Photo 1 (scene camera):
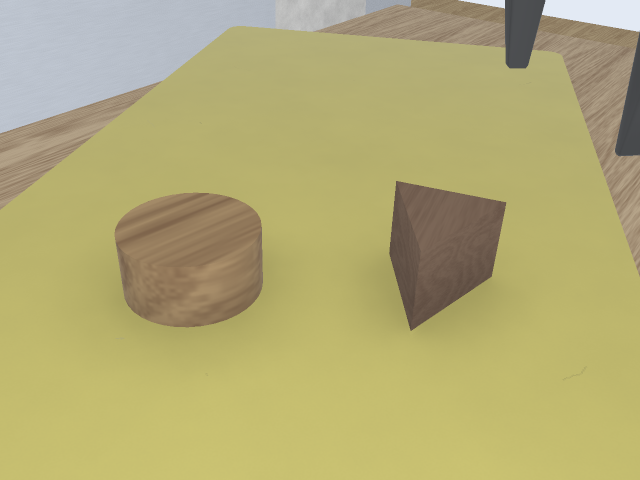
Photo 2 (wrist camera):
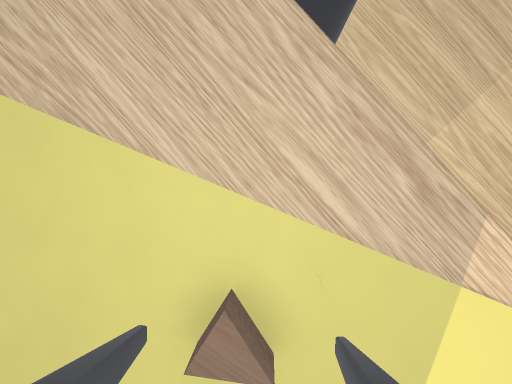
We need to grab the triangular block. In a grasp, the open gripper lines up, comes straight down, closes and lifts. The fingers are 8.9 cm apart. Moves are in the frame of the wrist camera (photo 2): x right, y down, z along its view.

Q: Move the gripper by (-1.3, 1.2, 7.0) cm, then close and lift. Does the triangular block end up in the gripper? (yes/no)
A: no
